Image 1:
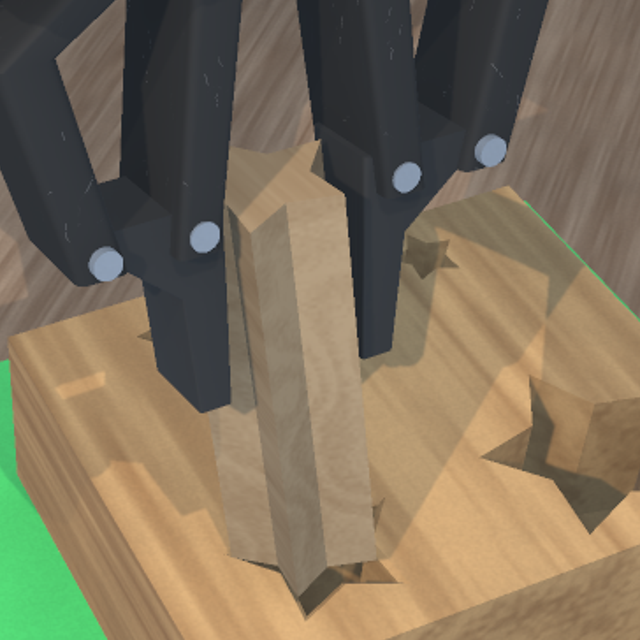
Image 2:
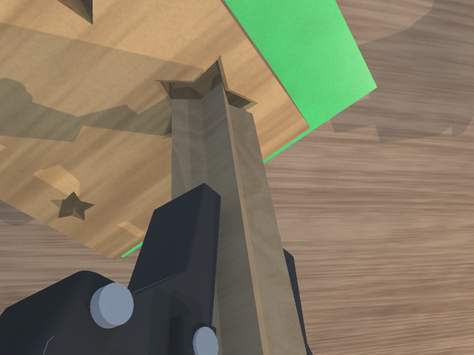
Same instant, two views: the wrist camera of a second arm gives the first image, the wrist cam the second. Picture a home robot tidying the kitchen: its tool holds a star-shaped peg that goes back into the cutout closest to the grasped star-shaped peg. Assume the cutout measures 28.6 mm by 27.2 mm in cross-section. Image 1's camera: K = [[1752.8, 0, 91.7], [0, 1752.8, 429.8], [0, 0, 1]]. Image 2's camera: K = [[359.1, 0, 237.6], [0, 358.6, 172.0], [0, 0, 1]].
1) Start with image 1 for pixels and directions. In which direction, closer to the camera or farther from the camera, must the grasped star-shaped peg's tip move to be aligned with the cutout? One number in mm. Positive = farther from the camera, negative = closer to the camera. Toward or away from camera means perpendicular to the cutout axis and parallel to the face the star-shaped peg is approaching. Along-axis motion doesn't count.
1

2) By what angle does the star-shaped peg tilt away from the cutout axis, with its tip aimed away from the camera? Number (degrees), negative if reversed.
-4

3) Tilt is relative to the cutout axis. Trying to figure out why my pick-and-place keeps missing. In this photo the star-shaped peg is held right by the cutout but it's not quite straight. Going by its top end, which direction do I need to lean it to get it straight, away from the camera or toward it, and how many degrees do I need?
Toward the camera, 4°

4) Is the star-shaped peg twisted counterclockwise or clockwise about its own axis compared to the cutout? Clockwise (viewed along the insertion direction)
Counterclockwise

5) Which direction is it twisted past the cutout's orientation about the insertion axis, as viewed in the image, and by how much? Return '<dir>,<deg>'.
counterclockwise,2

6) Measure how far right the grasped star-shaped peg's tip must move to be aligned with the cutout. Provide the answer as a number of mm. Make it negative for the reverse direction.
2

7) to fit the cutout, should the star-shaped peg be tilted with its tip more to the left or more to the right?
left

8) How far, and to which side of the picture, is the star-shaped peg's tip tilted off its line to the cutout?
9° to the right
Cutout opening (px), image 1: x=319, y=545
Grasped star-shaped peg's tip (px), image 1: x=305, y=541
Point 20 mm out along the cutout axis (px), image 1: x=328, y=467
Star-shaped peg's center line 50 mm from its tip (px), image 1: x=277, y=311
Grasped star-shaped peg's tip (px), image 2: x=210, y=116
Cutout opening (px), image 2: x=204, y=107
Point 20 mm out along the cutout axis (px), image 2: x=212, y=143
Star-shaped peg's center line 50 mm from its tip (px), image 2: x=225, y=267
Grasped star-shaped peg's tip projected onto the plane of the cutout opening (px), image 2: x=209, y=113
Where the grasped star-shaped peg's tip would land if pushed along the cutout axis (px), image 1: x=304, y=549

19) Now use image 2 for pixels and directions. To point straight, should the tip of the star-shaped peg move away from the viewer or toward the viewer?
away

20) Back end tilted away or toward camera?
away

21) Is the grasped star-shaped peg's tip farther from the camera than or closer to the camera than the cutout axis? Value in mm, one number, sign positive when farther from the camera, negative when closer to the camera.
2

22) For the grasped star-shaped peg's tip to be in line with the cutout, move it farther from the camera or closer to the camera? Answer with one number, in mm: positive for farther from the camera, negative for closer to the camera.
-2

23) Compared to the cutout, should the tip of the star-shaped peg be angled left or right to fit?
Left.
